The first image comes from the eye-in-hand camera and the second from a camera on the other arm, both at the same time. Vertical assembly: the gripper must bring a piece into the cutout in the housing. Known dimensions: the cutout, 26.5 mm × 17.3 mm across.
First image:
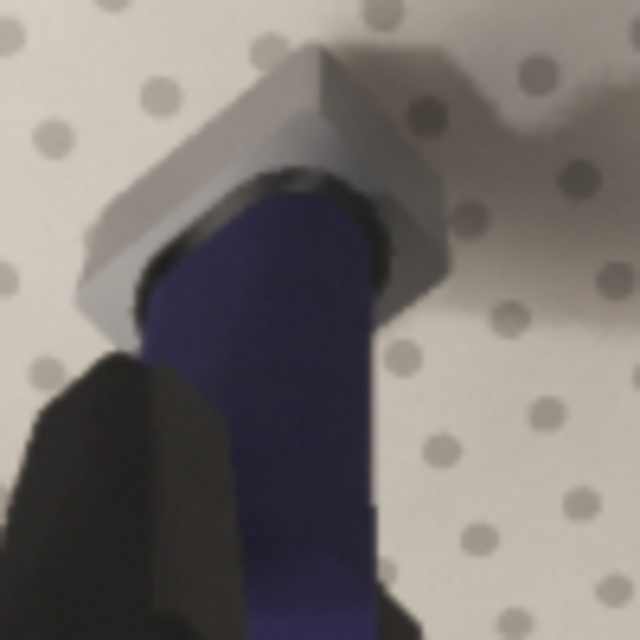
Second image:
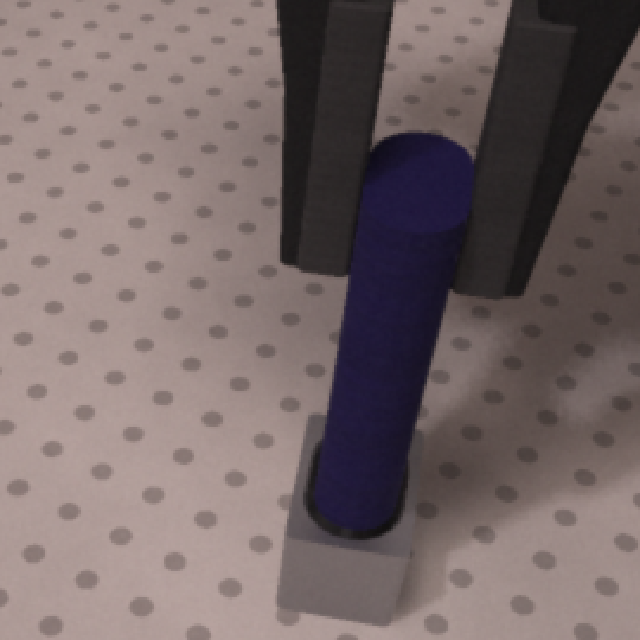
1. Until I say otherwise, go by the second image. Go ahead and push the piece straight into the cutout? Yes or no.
Yes. It's lined up and straight, so guide it straight in.
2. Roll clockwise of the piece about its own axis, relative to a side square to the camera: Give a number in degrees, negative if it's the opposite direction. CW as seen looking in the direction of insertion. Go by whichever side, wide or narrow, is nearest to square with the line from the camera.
-1.9
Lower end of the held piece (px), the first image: x=259, y=290
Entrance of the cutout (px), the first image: x=261, y=283
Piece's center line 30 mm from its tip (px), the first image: x=243, y=435
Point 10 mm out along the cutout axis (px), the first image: x=256, y=327
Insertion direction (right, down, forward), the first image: [0.10, -0.40, 0.91]
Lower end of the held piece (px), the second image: x=358, y=479
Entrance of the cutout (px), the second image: x=356, y=482
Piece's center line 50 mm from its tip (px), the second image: x=402, y=260
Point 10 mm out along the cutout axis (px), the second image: x=364, y=445
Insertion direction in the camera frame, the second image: [0.00, 0.61, 0.79]
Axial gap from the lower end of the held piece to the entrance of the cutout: 0.0011 m
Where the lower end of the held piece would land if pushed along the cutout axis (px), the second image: x=357, y=483
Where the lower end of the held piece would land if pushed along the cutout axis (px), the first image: x=259, y=286
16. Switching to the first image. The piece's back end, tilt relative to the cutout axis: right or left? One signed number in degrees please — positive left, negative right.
-0.1
